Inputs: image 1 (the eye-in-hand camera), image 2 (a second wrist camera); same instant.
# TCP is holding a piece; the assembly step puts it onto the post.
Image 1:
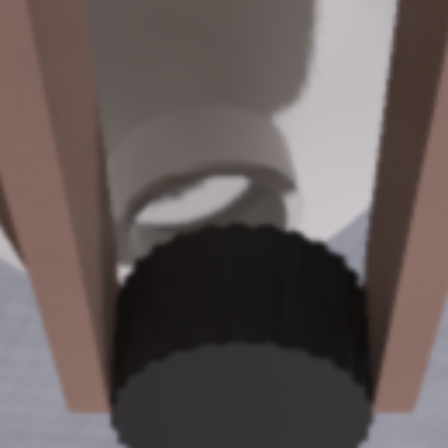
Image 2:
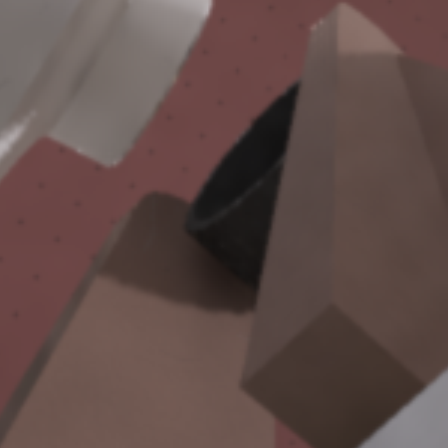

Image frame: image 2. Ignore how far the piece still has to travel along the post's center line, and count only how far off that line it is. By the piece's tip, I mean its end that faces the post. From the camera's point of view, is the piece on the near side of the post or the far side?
The near side.
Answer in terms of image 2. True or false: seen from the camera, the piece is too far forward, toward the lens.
True
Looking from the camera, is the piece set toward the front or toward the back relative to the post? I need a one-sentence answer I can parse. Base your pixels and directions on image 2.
It is set toward the front.
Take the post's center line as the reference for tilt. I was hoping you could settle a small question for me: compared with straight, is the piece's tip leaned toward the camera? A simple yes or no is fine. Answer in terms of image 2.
No
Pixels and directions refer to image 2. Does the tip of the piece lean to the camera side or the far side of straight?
It leans to the far side, by 2°.
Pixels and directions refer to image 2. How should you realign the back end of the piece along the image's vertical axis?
Tilt it up
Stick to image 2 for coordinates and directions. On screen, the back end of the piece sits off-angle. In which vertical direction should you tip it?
Up
